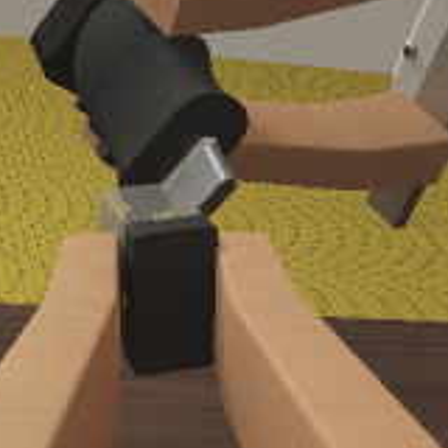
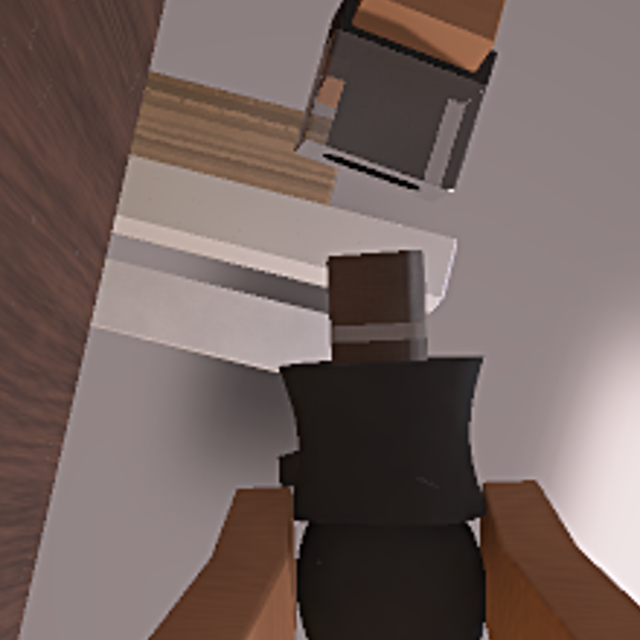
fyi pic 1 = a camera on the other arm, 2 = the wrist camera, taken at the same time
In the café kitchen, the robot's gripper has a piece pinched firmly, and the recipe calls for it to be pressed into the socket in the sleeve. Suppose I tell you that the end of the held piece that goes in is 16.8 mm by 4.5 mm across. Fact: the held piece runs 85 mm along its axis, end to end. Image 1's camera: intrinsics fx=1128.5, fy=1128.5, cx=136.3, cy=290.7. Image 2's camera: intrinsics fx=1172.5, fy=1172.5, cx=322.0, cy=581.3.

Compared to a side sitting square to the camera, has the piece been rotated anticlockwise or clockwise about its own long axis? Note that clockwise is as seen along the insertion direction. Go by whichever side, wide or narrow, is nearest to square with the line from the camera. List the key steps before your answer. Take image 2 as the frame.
Across its leading end, its midline runs from (330, 256) to (420, 249)
Square to the camera, that would run from (325, 256) to (423, 250)
So it's rolled about 22° anticlockwise
=> anticlockwise

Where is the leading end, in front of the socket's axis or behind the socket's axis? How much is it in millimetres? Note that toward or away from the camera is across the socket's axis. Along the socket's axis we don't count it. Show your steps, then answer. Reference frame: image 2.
Image 2: leading end at (374, 253), socket at (372, 172)
Image 1: leading end at (209, 206), socket at (137, 252)
Let g be the gap along the axis, d the offset away from image 2's camera, and s the offset to the right in image 2
s ≈ 4.4 mm
In image 2 it looks 11.7 mm out along the axis: 0.98 g + 0.19 d = 11.7
In image 1 it looks 17.8 mm across the axis (right is positive): -0.75 d + 0.67 s = 17.8
Solving: g = 15.8 mm, d = -19.8 mm
=> in front, 19.8 mm

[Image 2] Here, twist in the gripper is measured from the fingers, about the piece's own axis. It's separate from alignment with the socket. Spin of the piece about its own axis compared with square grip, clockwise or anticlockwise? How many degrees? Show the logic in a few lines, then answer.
Across its leading end, its midline runs from (330, 256) to (420, 249)
Square in the fingers, that would run from (325, 256) to (423, 250)
So it's rolled about 24° anticlockwise
=> anticlockwise, 24 degrees

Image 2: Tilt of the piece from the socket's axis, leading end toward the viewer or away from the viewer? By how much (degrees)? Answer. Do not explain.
toward, 5 degrees

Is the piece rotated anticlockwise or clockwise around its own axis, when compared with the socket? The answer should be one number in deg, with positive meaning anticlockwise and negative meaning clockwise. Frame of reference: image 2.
34
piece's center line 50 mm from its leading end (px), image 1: (139, 70)
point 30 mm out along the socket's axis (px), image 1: (98, 200)
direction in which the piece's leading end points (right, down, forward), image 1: [0.29, 0.70, -0.65]
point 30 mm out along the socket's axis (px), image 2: (321, 337)
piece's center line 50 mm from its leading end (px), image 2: (387, 555)
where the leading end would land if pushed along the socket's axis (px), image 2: (404, 155)
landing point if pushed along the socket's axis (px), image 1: (236, 233)
